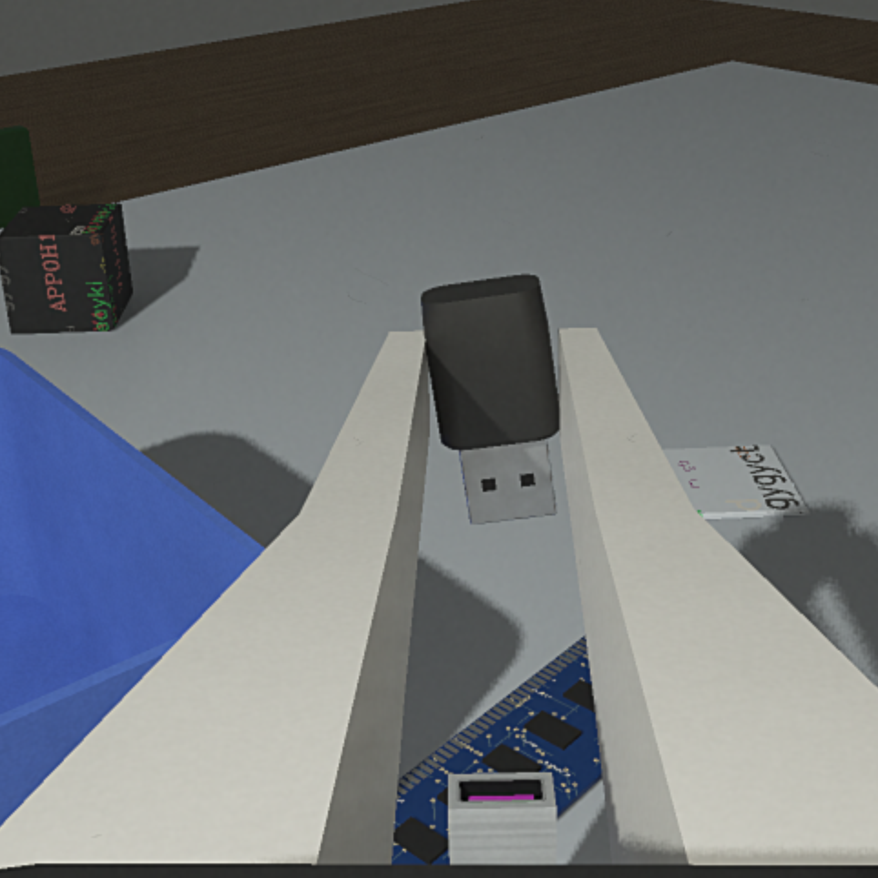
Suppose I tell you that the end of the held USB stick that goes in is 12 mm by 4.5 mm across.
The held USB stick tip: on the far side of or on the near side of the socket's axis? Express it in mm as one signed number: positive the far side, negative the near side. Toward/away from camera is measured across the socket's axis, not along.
1.1
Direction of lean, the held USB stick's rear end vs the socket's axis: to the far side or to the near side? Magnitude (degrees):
far side, 1°
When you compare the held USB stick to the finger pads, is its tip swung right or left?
right
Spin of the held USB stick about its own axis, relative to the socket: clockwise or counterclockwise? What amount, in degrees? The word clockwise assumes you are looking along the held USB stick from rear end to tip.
clockwise, 2°
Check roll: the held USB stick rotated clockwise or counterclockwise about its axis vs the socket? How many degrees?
clockwise, 2°
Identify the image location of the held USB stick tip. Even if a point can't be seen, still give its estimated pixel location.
(513, 513)
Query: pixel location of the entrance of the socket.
(500, 790)
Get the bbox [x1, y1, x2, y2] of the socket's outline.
[459, 779, 543, 801]
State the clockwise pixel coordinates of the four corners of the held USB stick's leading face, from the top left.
(470, 512), (555, 501), (557, 515), (470, 525)
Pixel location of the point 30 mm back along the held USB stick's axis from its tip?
(482, 307)
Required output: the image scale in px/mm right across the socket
6.7
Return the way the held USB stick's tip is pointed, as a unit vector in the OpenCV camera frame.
[0.15, 0.94, 0.30]
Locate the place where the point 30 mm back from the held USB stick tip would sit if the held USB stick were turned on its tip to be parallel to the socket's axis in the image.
(511, 305)
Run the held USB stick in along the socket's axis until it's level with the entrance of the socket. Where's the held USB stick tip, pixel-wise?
(516, 785)
